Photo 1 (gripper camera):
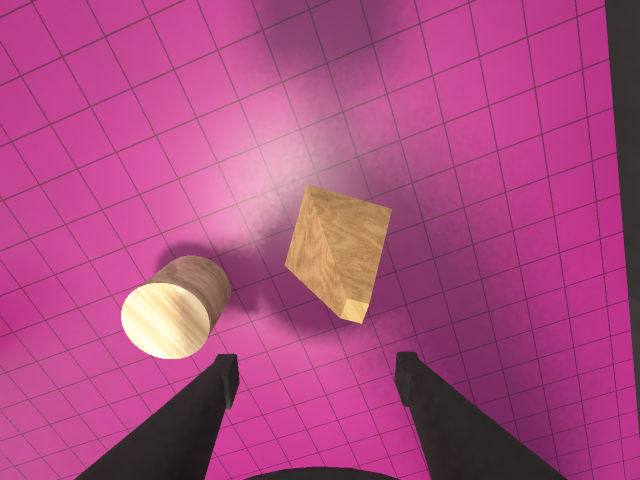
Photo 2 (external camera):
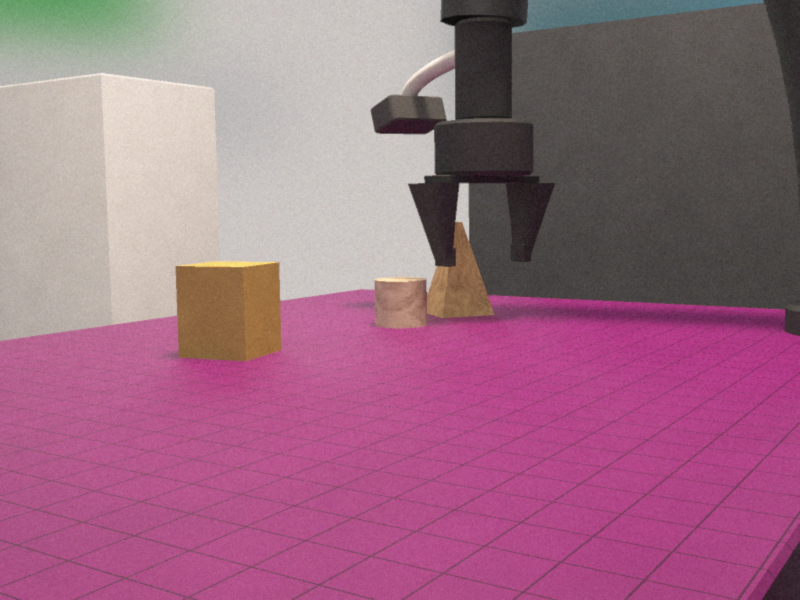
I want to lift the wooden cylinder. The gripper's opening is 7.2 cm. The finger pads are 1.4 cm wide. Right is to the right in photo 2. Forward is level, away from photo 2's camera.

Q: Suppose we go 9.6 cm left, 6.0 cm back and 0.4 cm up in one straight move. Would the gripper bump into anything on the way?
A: No
